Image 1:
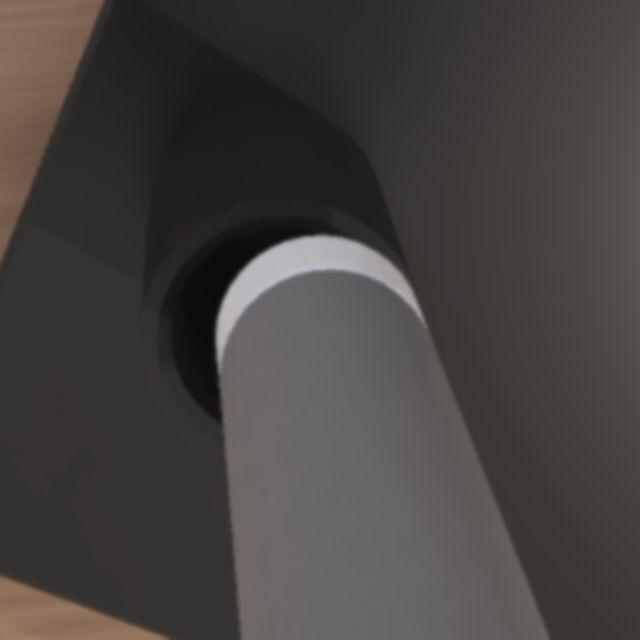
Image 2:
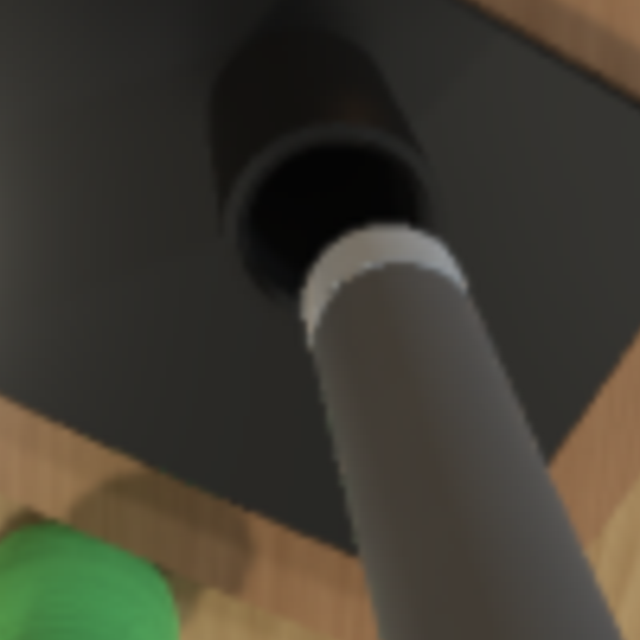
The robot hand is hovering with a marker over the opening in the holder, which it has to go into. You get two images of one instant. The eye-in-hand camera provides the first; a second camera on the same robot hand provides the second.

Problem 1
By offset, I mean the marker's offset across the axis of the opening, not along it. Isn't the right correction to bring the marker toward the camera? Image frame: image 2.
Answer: Yes
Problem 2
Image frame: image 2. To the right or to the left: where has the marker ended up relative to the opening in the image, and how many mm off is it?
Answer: To the right, 2.7 mm
